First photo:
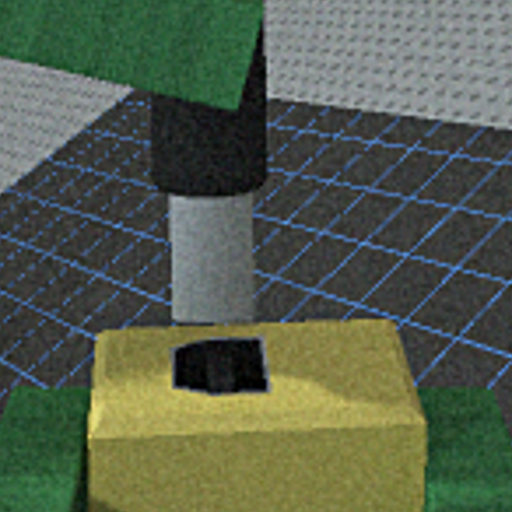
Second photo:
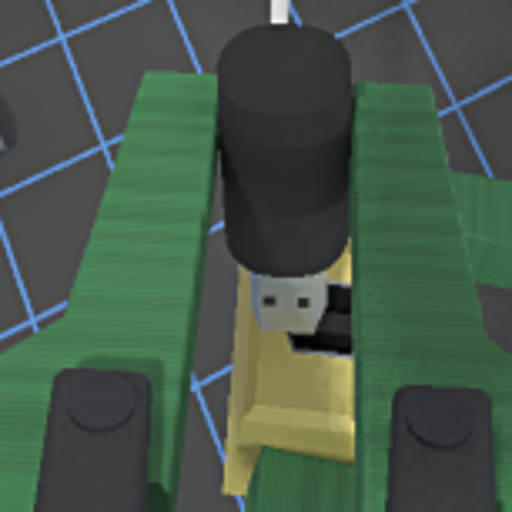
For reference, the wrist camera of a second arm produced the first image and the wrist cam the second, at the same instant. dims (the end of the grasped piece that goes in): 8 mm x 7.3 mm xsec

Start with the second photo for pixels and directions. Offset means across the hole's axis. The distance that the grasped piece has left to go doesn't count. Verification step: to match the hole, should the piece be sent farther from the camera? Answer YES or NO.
YES

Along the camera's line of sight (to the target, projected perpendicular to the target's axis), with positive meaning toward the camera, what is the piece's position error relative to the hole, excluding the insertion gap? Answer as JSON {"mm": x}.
{"mm": 1.5}

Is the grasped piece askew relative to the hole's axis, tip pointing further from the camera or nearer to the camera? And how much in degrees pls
Further, 3 degrees

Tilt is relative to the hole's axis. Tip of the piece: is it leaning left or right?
Right.

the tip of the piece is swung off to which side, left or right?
right

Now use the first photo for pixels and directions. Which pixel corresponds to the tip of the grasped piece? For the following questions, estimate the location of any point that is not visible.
(212, 309)

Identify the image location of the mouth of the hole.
(219, 365)

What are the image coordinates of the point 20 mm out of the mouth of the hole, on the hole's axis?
(219, 157)

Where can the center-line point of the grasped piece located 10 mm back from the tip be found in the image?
(209, 202)

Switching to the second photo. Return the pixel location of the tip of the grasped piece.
(288, 300)

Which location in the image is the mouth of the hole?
(323, 317)

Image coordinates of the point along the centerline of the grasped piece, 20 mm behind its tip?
(286, 183)

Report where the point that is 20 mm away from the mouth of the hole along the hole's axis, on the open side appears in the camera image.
(358, 204)

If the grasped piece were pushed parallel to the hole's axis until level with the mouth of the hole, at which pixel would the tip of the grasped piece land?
(284, 316)

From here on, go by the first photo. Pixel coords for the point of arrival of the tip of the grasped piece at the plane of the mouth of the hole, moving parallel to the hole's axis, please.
(212, 339)

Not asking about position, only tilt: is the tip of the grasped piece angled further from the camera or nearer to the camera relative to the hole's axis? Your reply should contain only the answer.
Nearer

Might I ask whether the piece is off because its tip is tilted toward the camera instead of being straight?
Yes
